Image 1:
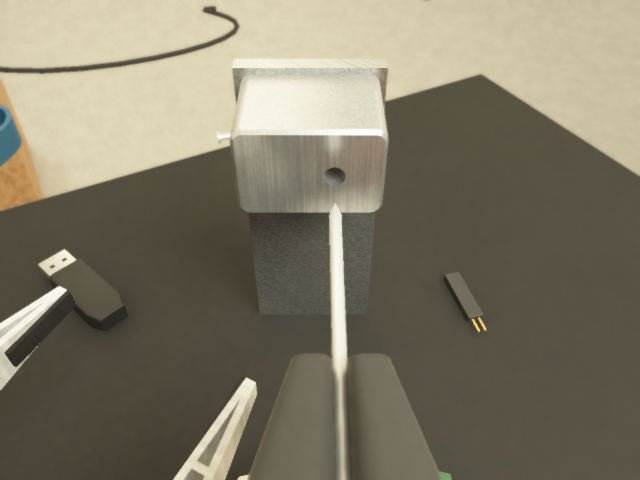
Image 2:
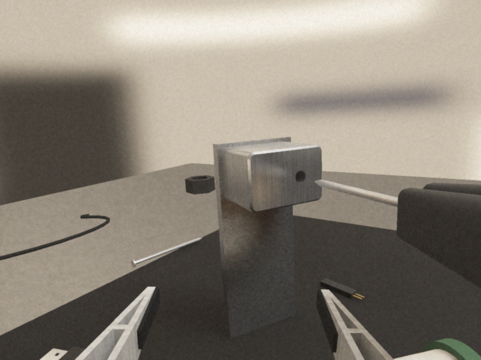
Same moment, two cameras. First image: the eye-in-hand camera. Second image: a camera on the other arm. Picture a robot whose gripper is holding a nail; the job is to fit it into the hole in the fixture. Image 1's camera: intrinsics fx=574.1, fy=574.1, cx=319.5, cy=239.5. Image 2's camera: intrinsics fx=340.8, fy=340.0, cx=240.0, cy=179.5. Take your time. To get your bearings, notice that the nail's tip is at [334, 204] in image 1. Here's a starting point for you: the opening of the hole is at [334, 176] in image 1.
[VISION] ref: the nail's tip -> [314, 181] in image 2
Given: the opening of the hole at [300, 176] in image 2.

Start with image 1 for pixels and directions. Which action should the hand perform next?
It's lined up and straight, so guide it straight in.
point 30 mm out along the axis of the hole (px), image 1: [337, 263]
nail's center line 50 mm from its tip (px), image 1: [340, 391]
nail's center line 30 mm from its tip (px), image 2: [372, 196]
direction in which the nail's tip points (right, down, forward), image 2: [-0.44, -0.16, 0.88]
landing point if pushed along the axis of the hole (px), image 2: [300, 177]
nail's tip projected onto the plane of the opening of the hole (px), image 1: [334, 178]
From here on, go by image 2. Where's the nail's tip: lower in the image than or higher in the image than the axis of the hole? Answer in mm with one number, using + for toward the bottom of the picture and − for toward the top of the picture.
0.5
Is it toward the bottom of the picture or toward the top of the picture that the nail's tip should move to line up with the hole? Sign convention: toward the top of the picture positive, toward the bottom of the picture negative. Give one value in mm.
0.5
